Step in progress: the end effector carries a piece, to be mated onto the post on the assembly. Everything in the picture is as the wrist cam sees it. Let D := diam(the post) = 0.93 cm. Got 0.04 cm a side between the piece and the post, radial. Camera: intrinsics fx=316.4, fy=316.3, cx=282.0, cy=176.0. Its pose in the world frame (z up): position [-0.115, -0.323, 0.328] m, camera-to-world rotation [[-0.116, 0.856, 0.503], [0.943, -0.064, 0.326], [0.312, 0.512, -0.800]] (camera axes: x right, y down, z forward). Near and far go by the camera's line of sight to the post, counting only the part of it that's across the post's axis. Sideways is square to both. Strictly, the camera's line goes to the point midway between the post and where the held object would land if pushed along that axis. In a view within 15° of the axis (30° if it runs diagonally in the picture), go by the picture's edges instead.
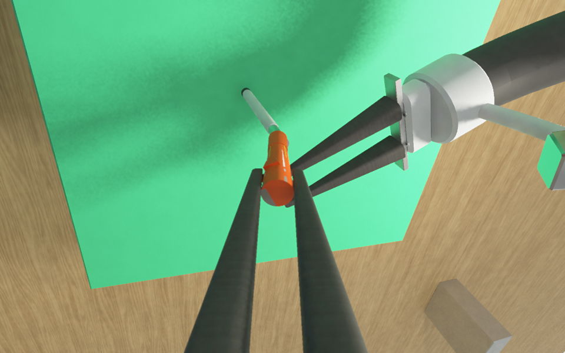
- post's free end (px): [283, 144]
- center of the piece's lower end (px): [277, 138]
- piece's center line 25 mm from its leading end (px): [277, 155]
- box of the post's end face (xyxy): [277, 138, 289, 149]
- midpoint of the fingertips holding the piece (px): [277, 170]
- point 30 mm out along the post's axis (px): [297, 162]
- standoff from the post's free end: 3.0 mm
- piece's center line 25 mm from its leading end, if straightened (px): [288, 154]
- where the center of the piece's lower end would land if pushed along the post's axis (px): [276, 137]
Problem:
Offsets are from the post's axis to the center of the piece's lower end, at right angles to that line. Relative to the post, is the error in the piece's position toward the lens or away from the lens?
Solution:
Toward the lens
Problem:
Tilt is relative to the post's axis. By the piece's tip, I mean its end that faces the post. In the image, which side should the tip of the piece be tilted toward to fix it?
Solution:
Left
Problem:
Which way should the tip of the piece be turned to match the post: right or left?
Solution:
Left
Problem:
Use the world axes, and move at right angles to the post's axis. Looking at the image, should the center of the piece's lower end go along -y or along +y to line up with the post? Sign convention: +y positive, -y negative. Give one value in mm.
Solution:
+6.3
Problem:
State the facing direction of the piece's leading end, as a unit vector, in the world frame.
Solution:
[-0.04, 0.30, -0.95]
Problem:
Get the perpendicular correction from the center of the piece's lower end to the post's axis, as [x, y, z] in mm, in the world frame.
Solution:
[5.8, 6.3, 0.0]
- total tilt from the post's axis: 18 degrees
